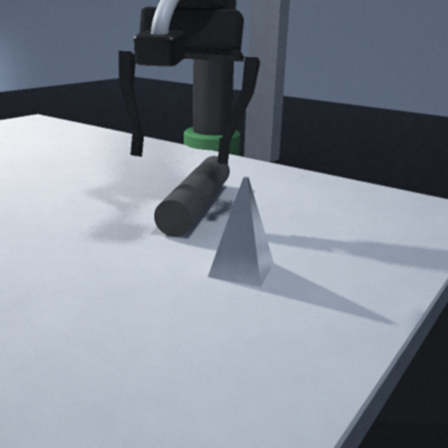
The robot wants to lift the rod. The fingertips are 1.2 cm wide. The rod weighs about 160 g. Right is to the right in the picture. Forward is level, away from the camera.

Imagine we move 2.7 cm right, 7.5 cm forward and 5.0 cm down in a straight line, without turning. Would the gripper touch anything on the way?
No.
